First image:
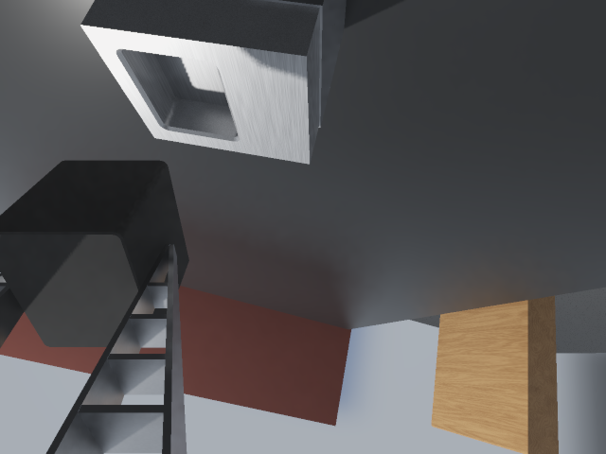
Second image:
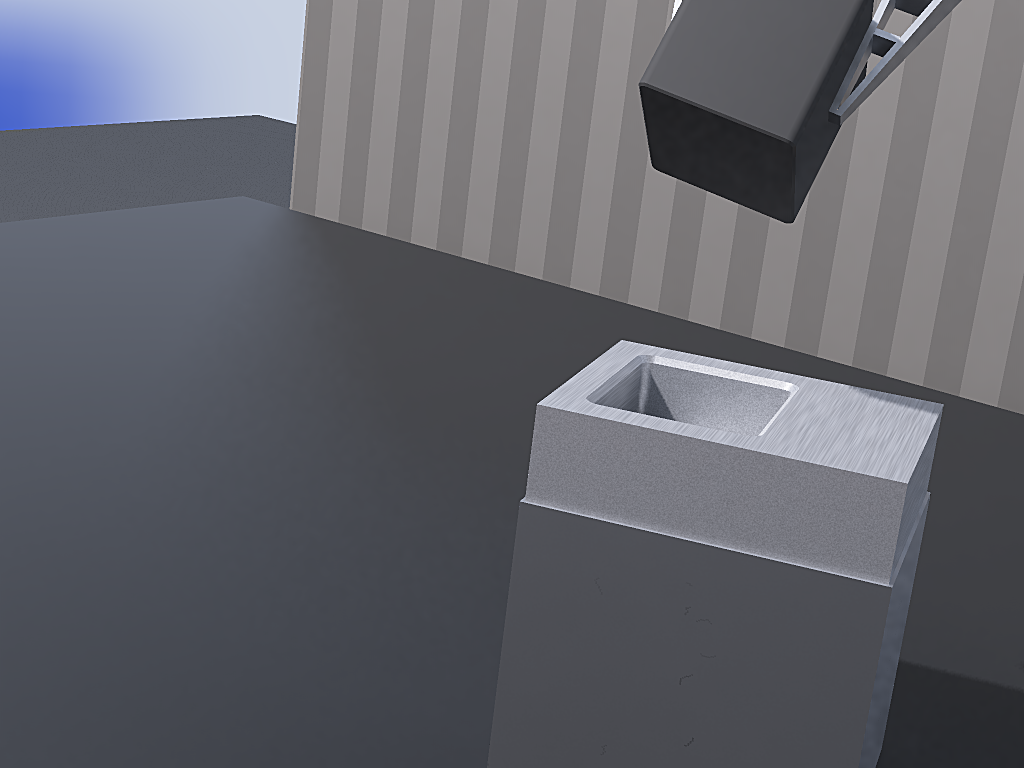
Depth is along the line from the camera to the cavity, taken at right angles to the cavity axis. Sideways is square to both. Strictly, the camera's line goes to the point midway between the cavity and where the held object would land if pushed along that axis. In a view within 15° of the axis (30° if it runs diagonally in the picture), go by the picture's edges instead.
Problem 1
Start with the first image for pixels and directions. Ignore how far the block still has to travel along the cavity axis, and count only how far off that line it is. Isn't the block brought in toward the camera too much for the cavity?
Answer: No
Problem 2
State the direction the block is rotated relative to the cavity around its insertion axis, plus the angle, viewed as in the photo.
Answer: counterclockwise, 2°
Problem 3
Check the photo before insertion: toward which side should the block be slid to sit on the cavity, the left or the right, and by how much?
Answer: The right, 3 mm
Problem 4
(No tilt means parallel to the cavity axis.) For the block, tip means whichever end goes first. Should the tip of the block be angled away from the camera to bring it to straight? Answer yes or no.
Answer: no
